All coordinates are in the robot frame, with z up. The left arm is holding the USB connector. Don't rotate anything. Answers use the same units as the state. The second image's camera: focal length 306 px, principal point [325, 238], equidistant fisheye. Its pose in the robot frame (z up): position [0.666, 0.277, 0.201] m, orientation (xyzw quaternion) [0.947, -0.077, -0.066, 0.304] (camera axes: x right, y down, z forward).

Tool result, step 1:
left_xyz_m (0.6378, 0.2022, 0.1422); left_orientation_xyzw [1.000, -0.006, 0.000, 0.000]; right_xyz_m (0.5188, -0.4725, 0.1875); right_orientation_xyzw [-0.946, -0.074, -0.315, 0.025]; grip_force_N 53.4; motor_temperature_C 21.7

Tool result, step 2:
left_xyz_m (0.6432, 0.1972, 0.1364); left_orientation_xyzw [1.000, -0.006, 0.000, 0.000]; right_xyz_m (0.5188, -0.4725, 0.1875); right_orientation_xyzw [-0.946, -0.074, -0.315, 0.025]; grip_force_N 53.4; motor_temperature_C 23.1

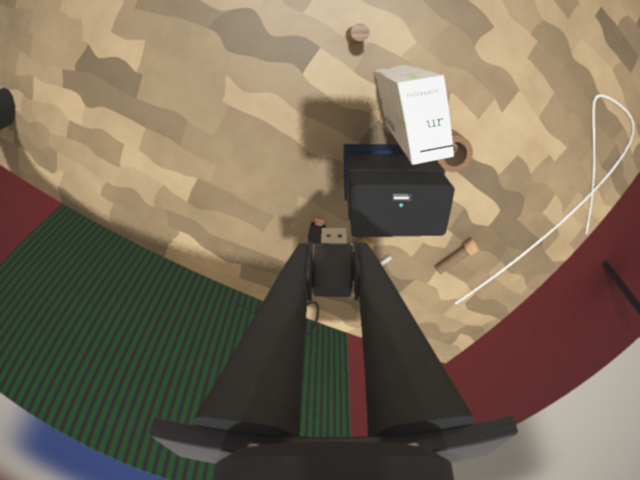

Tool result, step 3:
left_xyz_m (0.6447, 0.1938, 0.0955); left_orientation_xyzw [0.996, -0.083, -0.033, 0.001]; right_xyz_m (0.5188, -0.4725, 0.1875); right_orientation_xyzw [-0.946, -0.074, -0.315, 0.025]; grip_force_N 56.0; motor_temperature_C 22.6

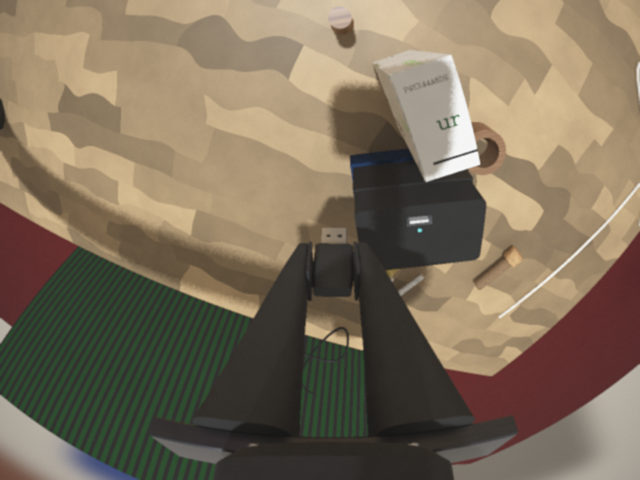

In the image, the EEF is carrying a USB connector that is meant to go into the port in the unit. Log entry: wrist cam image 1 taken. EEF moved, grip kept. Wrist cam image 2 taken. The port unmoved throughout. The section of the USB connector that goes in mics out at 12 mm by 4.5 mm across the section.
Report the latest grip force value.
56.0 N
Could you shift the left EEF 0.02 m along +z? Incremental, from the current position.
(0.0000, 0.0000, 0.0200)
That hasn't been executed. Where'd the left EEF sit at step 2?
(0.6432, 0.1972, 0.1364)
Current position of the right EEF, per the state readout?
(0.5188, -0.4725, 0.1875)
